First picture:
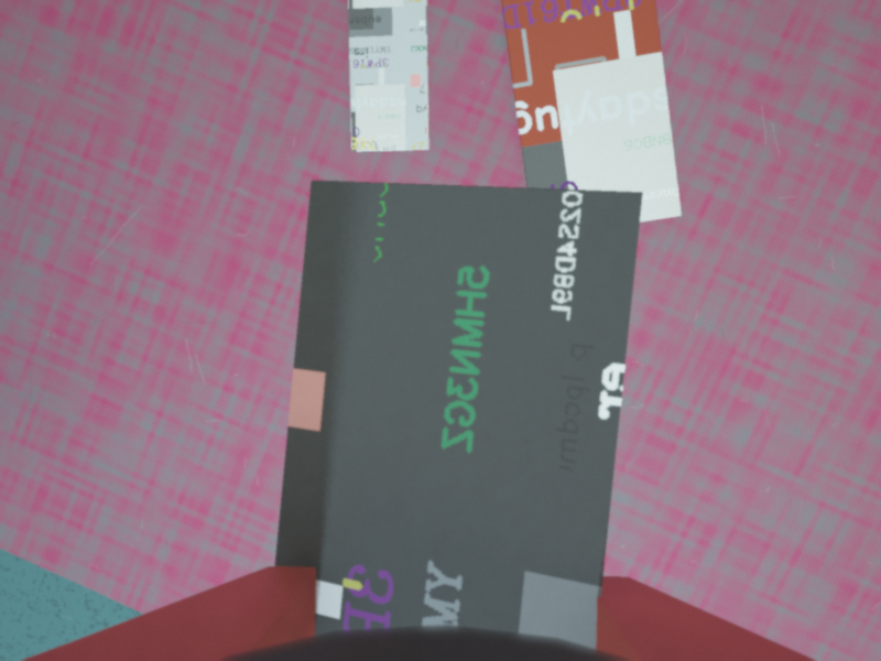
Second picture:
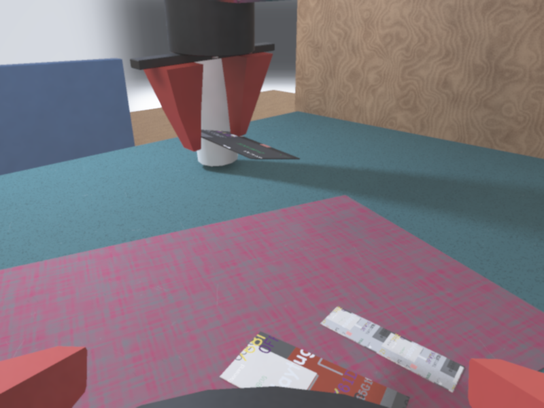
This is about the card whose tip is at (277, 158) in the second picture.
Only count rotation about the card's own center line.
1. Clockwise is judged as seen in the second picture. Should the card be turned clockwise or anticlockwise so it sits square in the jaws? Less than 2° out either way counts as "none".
anticlockwise
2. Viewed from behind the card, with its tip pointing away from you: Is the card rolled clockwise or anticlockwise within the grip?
anticlockwise
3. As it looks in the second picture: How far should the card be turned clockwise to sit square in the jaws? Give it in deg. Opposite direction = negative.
-16
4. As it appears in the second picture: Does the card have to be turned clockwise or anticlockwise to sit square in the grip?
anticlockwise
